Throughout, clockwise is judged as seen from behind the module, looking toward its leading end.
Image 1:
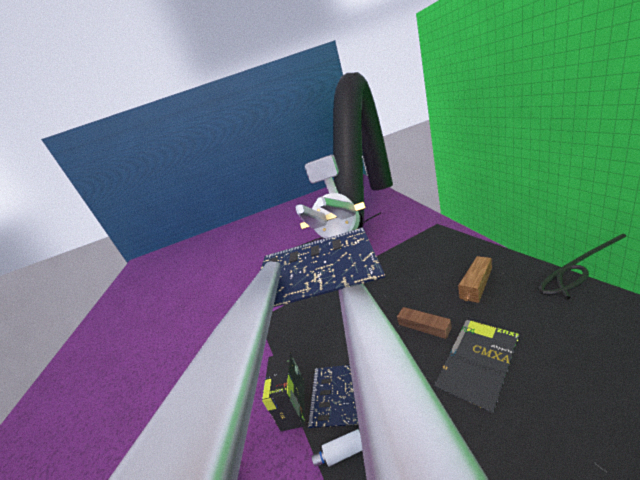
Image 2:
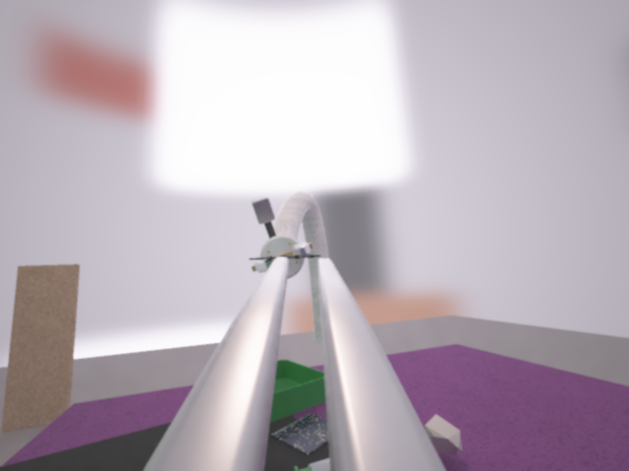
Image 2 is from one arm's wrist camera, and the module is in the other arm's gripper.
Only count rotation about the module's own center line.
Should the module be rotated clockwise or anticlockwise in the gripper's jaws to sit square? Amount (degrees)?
clockwise, 19 deg

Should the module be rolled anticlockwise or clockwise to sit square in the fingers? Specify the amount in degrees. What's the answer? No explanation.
clockwise, 19 deg
